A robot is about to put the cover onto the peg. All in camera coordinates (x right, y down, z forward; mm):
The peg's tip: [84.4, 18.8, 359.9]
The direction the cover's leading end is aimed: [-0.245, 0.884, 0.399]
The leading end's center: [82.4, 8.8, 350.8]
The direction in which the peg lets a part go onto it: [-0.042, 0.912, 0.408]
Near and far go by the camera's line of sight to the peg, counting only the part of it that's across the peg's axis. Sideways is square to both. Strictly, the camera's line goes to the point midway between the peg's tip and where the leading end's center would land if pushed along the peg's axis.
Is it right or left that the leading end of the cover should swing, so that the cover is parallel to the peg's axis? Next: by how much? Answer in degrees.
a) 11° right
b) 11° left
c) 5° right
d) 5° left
a

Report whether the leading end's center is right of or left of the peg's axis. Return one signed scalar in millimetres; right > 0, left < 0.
-1.3

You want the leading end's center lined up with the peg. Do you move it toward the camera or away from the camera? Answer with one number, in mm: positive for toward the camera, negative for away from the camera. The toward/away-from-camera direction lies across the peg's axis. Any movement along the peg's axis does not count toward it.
-4.8
